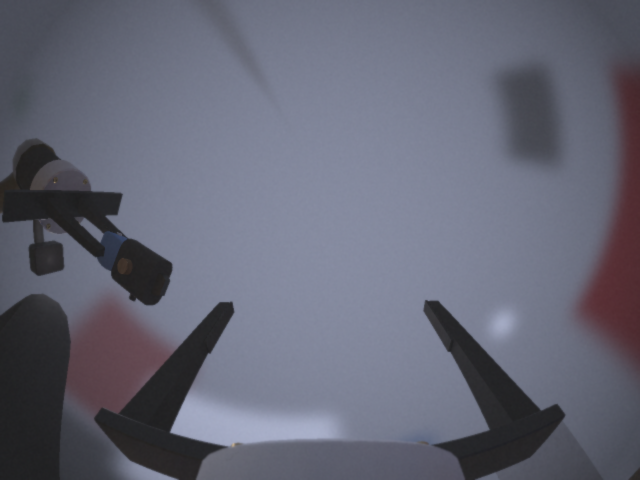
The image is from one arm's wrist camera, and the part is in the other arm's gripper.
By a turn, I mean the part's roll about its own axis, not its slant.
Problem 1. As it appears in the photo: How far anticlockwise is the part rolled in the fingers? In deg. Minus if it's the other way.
-19.1
